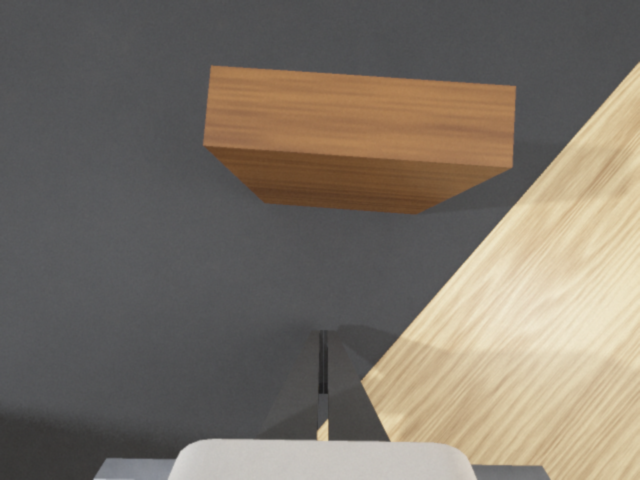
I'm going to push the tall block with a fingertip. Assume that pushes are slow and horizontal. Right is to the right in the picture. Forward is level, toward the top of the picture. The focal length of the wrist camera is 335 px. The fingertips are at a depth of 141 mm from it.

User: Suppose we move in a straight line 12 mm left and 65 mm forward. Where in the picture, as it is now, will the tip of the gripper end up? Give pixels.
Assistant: (296, 182)

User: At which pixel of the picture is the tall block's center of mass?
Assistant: (347, 164)

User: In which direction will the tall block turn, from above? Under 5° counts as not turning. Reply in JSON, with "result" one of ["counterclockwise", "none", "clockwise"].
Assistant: {"result": "clockwise"}
